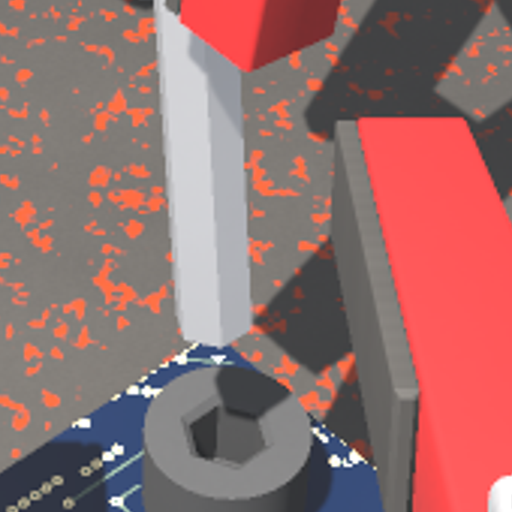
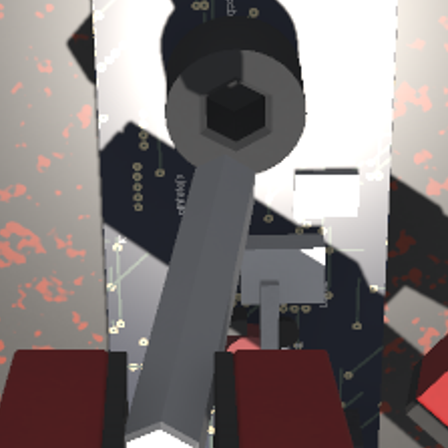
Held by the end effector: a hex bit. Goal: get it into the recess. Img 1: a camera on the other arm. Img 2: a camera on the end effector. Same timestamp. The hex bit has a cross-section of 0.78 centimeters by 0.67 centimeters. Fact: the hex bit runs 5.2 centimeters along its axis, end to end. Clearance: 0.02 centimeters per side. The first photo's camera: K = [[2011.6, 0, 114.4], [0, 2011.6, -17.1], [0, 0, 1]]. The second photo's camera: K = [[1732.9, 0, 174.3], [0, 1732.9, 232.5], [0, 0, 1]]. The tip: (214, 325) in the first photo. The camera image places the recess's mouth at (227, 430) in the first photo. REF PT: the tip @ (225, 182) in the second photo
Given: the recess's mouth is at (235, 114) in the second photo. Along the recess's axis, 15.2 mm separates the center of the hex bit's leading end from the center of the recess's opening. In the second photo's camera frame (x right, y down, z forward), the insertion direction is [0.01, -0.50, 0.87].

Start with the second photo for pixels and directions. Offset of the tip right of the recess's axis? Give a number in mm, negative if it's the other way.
-1.6
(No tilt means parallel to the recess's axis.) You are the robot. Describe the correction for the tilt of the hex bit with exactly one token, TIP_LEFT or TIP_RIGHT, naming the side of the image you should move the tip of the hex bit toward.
TIP_LEFT
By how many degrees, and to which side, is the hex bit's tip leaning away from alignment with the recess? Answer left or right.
7 degrees, right
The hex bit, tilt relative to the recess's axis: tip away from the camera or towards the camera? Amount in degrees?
1 deg away
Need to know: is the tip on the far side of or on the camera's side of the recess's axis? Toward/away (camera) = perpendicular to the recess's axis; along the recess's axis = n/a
Far side
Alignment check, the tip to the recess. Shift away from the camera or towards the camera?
Towards
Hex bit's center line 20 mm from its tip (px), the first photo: (204, 160)
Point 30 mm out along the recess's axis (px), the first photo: (240, 219)
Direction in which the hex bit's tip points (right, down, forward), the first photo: [0.07, 0.84, 0.53]
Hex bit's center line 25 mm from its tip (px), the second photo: (198, 297)
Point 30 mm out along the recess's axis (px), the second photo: (243, 239)
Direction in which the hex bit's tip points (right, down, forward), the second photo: [0.13, -0.49, 0.86]
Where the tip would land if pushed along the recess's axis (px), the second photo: (222, 123)
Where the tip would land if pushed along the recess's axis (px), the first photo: (209, 426)
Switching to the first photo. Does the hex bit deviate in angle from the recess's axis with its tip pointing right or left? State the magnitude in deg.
5 deg right
